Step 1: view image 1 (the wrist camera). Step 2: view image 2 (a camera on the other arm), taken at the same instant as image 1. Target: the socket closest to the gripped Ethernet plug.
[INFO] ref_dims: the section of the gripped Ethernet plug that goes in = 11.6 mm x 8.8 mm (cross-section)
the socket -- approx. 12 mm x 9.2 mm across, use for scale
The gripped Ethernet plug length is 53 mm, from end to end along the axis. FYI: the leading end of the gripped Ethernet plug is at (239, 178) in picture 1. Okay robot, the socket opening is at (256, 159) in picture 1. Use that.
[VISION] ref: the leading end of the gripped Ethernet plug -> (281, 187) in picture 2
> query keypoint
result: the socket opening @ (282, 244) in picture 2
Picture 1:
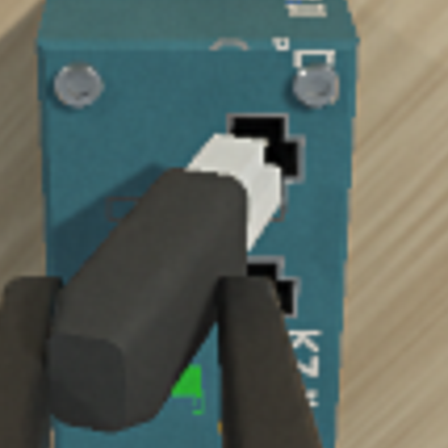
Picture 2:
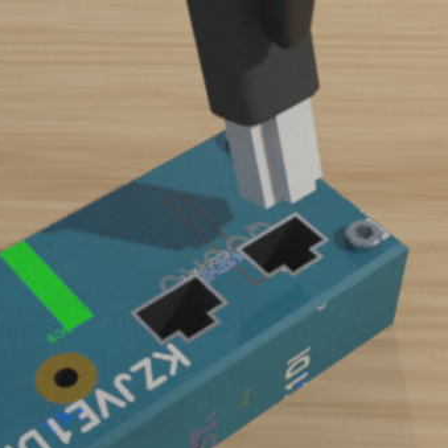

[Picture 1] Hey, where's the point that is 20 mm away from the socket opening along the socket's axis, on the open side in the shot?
(264, 224)

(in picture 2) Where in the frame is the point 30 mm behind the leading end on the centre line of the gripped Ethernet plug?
(247, 5)

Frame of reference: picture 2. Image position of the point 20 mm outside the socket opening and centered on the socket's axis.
(288, 153)

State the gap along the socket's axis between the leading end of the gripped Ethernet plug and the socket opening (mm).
10.0 mm

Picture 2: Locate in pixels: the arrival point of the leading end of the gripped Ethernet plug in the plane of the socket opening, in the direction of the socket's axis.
(278, 230)

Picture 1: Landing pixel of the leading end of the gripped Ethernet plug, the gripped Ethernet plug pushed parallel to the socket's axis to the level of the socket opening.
(236, 148)

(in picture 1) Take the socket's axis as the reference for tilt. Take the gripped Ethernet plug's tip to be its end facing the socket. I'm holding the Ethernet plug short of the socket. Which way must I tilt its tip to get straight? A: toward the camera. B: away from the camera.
A

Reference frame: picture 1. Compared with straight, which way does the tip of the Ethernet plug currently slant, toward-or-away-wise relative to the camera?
Away from the camera

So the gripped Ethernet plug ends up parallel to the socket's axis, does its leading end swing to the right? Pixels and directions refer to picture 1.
No

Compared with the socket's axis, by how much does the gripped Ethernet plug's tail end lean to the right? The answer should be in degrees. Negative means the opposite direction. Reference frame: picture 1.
-19

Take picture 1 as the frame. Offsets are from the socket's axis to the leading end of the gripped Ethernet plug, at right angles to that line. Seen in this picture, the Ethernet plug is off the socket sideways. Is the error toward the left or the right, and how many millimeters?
Toward the left, 2.5 mm

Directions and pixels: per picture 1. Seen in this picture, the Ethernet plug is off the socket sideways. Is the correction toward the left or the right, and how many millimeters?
Toward the right, 2.5 mm

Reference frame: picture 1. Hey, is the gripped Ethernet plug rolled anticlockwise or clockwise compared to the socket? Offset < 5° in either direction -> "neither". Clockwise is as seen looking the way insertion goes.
neither

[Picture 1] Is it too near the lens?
Yes

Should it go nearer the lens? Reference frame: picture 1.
No

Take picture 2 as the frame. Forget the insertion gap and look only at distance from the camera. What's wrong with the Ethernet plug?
Too far from the camera.
